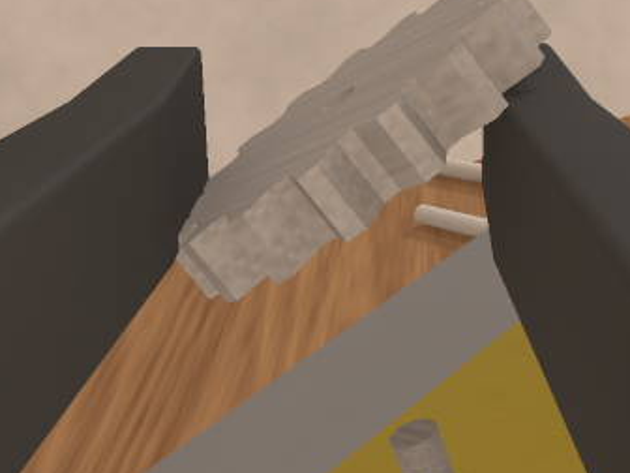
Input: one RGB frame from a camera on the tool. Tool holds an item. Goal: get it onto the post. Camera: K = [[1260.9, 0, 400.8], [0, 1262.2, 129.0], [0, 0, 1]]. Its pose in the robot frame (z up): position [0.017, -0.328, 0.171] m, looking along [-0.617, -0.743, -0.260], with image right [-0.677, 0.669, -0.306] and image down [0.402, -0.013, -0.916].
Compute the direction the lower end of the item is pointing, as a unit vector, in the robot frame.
[-0.22, 0.25, -0.94]
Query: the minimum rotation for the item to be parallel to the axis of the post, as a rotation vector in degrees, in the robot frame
[-15, -13, 0]
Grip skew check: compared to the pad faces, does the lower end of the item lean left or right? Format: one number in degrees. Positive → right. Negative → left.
37
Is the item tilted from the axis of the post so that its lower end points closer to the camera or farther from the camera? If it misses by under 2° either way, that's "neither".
Closer
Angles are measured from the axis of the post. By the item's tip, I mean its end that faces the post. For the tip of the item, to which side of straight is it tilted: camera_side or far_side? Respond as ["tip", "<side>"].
["tip", "camera_side"]
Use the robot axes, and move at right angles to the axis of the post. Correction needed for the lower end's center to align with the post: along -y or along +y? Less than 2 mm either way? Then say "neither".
+y
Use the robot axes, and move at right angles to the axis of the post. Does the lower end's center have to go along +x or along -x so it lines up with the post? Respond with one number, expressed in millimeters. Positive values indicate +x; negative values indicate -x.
19.0
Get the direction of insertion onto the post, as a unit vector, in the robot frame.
[0.00, 0.00, -1.00]
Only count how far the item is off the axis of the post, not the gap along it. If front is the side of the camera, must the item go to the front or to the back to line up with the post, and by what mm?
To the front, 23.8 mm.
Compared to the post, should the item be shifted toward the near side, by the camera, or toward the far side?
Toward the near side, 23.8 mm.
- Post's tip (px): (413, 433)
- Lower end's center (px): (375, 157)
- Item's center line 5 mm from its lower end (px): (349, 123)
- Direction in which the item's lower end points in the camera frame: [0.60, 0.77, 0.20]
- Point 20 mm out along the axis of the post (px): (350, 255)
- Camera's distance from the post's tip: 13.0 cm
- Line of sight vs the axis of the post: 62°
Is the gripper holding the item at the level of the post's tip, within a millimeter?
No
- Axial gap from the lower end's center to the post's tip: 21.7 mm
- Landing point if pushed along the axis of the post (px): (432, 323)
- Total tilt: 19°
